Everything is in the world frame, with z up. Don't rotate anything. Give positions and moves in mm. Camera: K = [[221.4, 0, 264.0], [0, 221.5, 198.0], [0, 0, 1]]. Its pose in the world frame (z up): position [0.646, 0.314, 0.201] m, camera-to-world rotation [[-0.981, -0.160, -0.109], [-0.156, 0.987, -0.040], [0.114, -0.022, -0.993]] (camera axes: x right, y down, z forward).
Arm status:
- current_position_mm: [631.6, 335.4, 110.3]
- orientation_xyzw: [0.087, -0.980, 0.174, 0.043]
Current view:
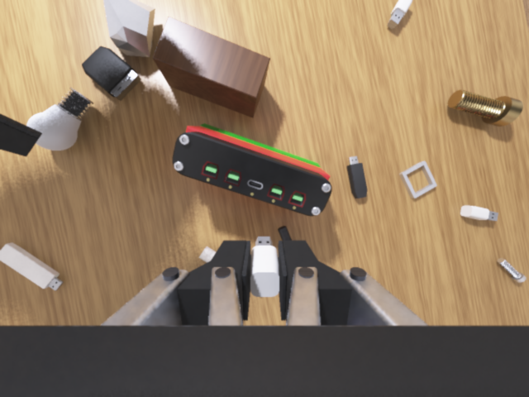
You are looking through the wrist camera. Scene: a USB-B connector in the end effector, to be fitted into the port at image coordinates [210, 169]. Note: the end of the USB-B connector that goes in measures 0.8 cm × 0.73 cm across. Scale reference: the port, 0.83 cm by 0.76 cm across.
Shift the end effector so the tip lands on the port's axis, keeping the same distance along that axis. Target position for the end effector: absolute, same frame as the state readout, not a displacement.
[669.4, 315.4, 115.6]
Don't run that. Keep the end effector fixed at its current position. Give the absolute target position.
[631.6, 335.4, 110.3]
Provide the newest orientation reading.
[0.087, -0.980, 0.174, 0.043]
